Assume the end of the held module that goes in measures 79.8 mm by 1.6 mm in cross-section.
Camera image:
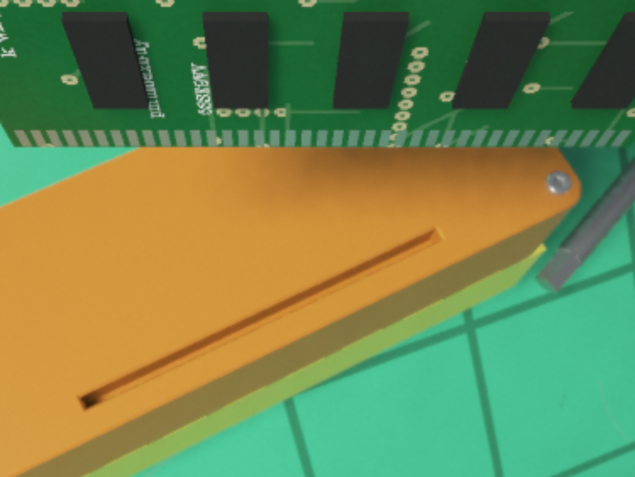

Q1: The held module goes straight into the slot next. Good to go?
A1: No. Swing the held module's rear end 3 degrees right, pivoting on its leading end. Roll it 28 degrees counterclockwise, as seen from its rear end. Move the held module 4.1 mm left and 2.1 mm to the near side. Then guide it straight in.
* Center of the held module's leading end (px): (321, 142)
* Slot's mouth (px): (268, 314)
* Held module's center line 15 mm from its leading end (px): (329, 67)
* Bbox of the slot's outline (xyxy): [83, 228, 440, 407]
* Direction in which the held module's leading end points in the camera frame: [0.00, 0.23, 0.97]
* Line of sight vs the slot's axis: 21 degrees
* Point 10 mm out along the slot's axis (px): (270, 295)
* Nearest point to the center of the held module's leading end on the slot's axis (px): (288, 151)
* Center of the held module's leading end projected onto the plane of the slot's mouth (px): (289, 307)
